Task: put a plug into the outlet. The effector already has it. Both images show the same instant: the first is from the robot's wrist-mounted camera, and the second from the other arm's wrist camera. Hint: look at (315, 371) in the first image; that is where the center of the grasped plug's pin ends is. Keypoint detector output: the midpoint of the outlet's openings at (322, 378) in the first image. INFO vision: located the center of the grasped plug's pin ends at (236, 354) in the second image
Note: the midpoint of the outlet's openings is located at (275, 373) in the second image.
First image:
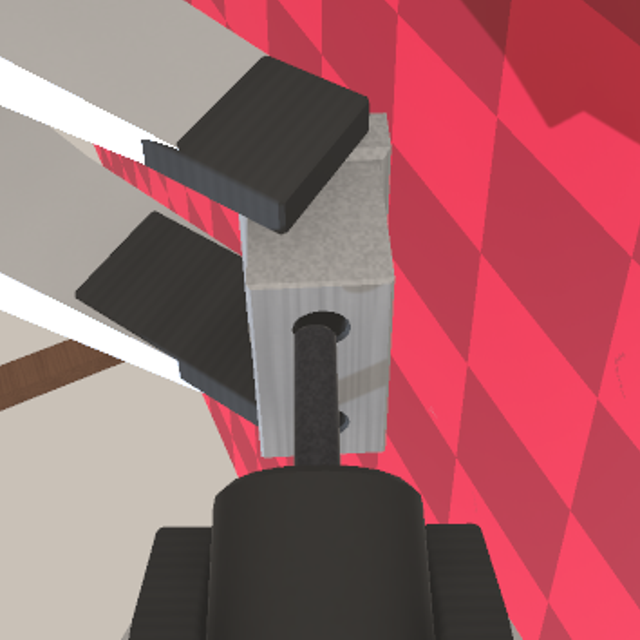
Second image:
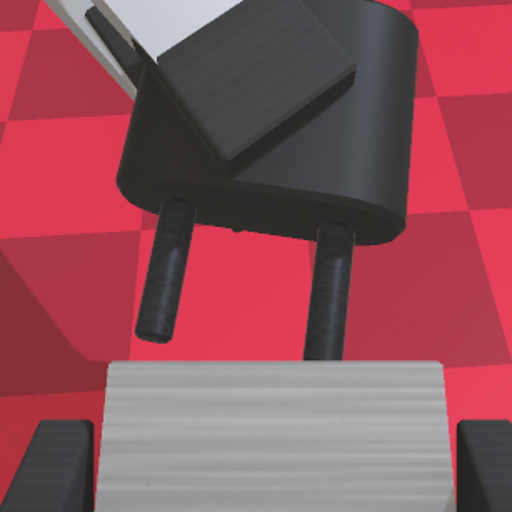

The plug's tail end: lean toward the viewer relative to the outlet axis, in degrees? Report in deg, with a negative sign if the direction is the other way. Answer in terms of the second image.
2

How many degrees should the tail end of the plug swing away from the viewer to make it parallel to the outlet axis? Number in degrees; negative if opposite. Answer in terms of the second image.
2

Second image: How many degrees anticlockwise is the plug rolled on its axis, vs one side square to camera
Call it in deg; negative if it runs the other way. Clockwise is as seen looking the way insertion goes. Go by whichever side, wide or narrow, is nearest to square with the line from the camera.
-3

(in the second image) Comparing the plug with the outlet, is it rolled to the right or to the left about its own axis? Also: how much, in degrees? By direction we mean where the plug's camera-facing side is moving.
0°

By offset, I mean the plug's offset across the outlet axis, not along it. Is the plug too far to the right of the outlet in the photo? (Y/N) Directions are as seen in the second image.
N

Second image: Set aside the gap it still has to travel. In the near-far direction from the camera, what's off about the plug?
It's too near the camera.

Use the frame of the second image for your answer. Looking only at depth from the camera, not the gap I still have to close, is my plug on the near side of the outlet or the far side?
It's on the near side.
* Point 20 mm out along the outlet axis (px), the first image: (334, 566)
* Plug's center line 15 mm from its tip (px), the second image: (257, 217)
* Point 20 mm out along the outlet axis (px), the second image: (275, 193)
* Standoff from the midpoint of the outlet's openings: 1.8 mm
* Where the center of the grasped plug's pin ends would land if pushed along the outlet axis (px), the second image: (235, 371)
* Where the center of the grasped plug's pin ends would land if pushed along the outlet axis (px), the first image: (314, 356)

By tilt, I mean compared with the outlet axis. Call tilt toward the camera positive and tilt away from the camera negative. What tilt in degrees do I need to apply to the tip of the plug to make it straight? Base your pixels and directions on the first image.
-8°

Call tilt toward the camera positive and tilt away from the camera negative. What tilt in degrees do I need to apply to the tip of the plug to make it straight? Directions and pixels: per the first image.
-8°
